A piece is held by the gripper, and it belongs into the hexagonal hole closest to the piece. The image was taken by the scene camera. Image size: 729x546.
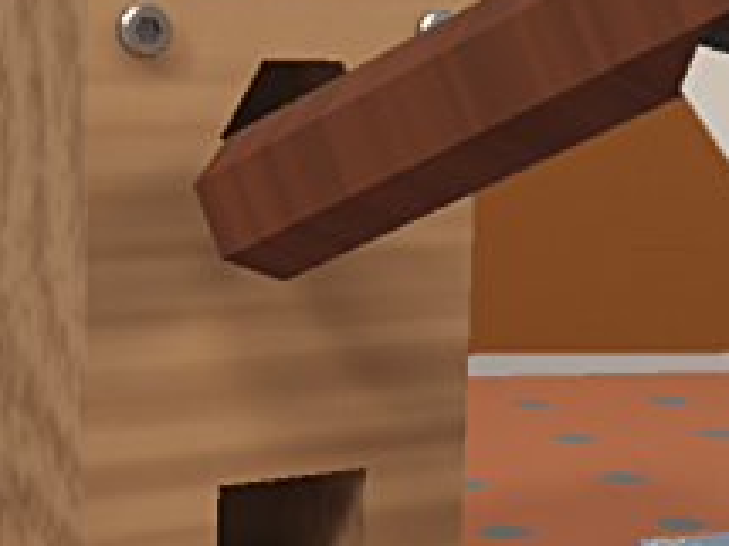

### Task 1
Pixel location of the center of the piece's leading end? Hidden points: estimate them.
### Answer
(253, 210)
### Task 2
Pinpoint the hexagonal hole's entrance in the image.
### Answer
(301, 135)
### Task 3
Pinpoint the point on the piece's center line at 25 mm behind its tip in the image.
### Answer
(422, 125)
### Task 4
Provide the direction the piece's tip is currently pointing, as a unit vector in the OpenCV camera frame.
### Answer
[-0.74, 0.31, 0.59]
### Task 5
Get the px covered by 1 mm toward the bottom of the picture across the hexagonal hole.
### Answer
9.5
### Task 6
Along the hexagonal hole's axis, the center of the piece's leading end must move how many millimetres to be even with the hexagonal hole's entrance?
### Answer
6.0 mm
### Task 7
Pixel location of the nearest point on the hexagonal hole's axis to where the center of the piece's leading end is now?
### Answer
(327, 141)
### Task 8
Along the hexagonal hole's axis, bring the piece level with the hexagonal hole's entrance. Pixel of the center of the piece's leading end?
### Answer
(227, 203)
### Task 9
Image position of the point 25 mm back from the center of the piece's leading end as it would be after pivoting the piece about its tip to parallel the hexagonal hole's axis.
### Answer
(371, 246)
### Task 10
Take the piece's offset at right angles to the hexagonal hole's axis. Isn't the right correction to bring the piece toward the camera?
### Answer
No
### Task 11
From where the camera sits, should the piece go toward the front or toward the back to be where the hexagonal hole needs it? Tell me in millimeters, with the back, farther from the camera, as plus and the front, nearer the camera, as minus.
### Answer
+6.2 mm
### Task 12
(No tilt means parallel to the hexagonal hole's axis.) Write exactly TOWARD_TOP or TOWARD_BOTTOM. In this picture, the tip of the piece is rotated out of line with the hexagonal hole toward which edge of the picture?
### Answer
TOWARD_BOTTOM
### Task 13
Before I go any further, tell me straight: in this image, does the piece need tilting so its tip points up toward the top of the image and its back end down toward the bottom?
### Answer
Yes
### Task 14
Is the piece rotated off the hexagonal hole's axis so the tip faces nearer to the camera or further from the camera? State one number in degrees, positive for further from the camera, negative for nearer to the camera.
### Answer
-10.7
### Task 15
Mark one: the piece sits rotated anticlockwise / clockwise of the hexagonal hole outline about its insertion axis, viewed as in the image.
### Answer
clockwise
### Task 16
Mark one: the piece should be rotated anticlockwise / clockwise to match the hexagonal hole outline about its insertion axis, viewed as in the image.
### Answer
anticlockwise
